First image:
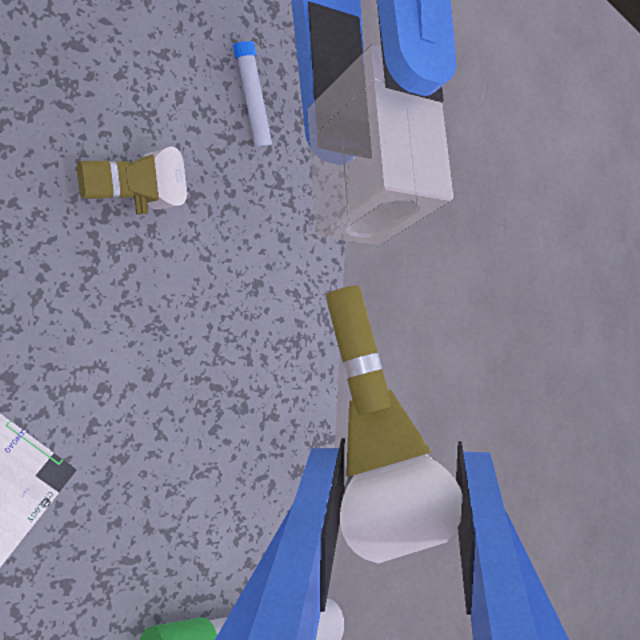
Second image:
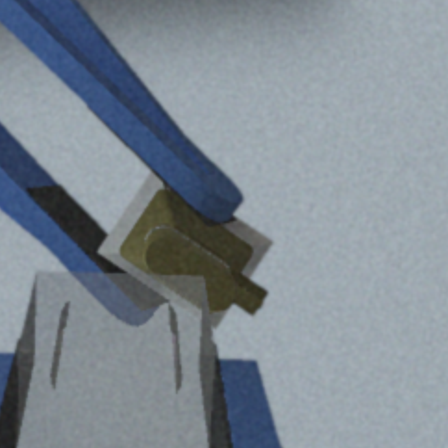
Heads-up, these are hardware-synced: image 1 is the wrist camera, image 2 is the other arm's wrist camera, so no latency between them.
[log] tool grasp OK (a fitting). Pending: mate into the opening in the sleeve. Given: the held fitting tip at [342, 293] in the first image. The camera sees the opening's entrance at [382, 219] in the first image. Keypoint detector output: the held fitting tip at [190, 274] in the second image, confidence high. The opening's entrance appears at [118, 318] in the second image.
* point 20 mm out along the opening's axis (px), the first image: [392, 322]
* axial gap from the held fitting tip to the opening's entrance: 11 mm
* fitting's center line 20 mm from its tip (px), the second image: [187, 259]
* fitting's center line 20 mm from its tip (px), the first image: [369, 394]
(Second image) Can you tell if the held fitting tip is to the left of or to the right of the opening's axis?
right
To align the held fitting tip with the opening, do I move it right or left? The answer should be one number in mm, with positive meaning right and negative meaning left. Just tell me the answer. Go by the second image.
-12
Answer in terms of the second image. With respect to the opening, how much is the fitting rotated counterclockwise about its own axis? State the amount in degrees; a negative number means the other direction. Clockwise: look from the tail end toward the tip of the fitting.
31
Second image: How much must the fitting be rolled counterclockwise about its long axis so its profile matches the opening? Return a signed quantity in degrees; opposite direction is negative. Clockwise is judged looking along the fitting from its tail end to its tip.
-31
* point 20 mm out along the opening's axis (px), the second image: [120, 271]
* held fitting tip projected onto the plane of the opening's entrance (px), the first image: [338, 238]
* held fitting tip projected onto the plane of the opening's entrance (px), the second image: [193, 301]
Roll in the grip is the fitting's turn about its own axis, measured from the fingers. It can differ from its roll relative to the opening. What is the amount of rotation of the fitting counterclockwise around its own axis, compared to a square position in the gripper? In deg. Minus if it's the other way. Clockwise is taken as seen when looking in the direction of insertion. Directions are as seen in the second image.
-3
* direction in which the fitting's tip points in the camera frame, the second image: [0.02, -0.03, -1.00]
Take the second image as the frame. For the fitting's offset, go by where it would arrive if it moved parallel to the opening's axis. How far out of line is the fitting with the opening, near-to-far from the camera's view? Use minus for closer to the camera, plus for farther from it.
-2 mm
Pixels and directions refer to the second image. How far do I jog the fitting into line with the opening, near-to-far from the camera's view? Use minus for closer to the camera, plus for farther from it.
+2 mm
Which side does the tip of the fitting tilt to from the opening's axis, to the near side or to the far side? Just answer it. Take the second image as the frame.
near side
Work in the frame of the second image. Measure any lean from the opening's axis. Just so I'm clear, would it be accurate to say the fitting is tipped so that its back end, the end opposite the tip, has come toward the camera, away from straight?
No
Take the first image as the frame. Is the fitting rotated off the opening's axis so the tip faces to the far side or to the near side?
near side
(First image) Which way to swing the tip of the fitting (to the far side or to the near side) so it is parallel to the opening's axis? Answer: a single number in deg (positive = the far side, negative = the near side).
9
